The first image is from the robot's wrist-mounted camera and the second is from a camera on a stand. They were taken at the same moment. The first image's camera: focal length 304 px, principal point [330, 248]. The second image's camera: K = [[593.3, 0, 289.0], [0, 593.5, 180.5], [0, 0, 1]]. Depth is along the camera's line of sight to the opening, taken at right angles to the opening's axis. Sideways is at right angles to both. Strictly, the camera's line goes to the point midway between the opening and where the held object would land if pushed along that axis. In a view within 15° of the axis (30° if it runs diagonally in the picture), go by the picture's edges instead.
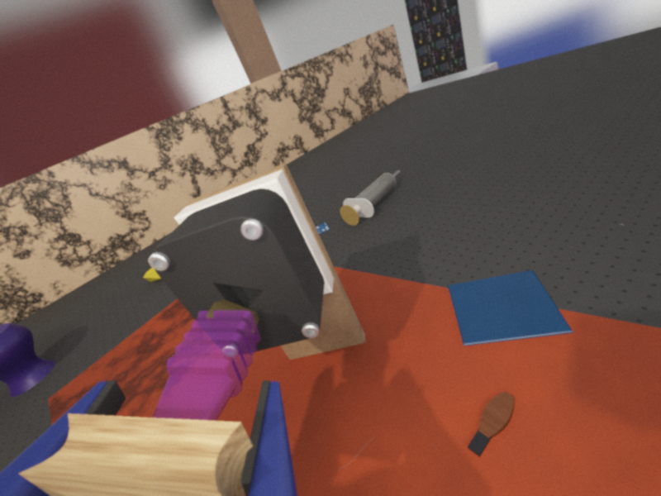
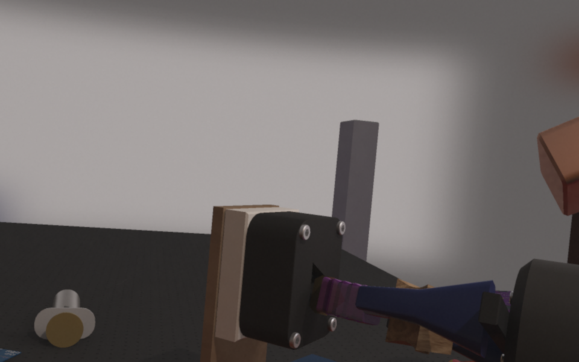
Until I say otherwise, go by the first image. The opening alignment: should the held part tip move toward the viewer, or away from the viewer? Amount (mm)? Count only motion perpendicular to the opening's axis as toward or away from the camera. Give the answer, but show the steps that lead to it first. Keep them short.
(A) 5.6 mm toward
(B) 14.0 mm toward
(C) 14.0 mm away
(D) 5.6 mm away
The first image: tip at [237, 311], opening at [238, 297]
The second image: tip at [315, 293], opening at [316, 281]
Let g be the gap along the axis, d the offset away from the first image's camera, and s the offset to the right in the first image
s ≈ 1.9 mm
In the first image it looks 5.1 mm out along the axis: 0.7 g + 0.71 d - 0.01 s = 5.1
In the second image it looks 0.8 mm out along the axis: 0.9 g - 0.25 d + 0.36 s = 0.8
Solving: g = 1.7 mm, d = 5.6 mm
Answer: A
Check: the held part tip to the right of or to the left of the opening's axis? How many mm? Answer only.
1.9 mm right
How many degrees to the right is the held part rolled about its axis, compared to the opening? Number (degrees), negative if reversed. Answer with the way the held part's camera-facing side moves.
15
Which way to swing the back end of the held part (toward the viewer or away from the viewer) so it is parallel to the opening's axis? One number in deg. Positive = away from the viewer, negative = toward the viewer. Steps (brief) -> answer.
If it were straight, the held part would be seen about 47° from end-on
It's seen about 50° from end-on
Its back end leans 50 - 47 = 3° away from the viewer, so its tip points toward the viewer
Answer: -3
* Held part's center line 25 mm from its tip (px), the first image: [209, 367]
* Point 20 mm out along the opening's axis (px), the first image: [220, 337]
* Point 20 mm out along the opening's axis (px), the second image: [354, 288]
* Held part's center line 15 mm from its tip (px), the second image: [343, 299]
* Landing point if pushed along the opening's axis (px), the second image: [312, 292]
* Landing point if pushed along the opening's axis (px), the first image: [238, 308]
